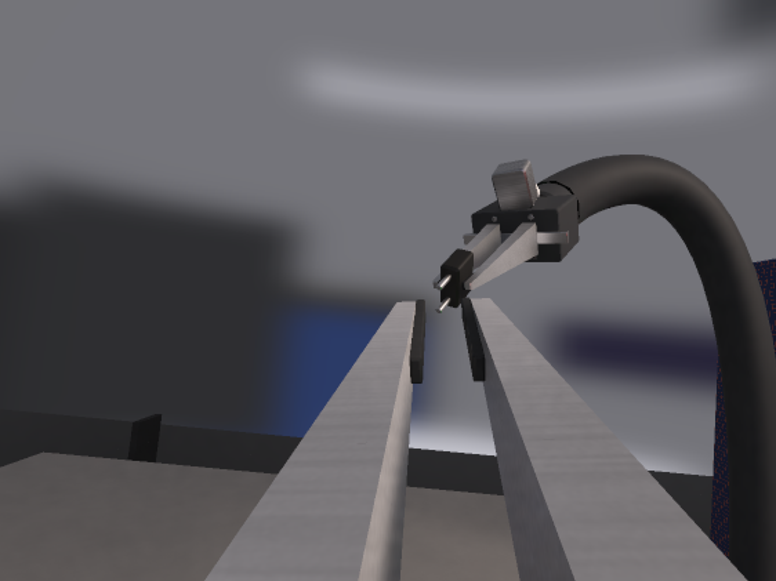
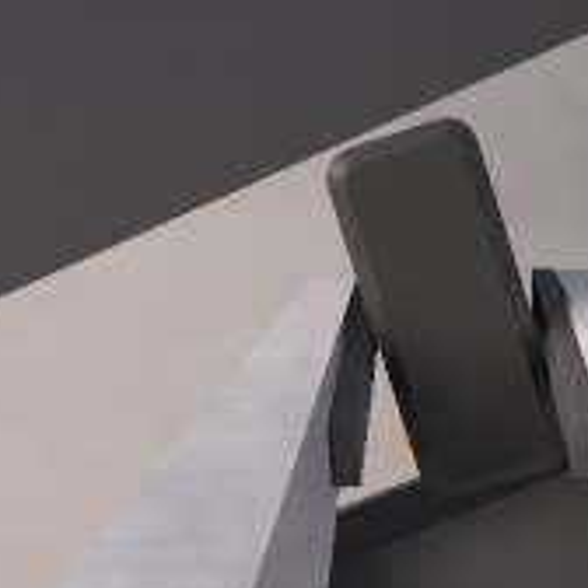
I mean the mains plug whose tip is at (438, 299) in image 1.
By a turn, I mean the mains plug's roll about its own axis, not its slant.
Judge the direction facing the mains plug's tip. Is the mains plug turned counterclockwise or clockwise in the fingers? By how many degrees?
14.8° clockwise

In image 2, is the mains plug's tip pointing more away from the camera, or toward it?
Away

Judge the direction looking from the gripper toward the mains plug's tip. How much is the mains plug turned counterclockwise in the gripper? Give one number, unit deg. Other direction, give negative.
14.8
